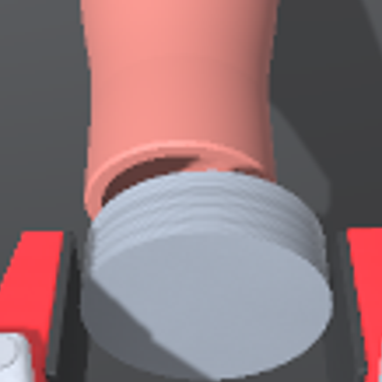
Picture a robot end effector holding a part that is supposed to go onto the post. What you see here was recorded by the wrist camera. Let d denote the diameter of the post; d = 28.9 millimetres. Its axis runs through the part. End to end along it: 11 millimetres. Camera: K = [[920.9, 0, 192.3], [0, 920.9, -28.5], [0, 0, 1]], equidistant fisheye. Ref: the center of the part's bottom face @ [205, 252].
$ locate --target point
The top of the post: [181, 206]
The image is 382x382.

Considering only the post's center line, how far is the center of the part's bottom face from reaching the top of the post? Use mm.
8.4 mm

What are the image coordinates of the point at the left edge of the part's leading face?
[87, 251]

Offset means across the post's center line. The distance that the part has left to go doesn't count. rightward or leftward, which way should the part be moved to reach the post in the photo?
leftward

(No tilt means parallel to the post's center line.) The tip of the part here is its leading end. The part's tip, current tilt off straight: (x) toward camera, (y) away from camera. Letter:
y

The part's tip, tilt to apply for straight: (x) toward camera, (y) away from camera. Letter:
x

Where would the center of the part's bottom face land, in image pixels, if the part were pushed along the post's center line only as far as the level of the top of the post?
[204, 206]

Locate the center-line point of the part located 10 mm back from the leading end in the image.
[205, 307]

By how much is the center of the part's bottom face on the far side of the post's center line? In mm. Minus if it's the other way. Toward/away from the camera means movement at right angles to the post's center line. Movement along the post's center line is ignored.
0.1

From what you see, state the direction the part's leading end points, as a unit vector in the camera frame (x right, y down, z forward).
[0.00, -0.54, 0.84]

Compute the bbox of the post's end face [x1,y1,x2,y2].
[88, 146, 273, 257]

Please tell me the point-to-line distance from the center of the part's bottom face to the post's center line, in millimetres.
3.4
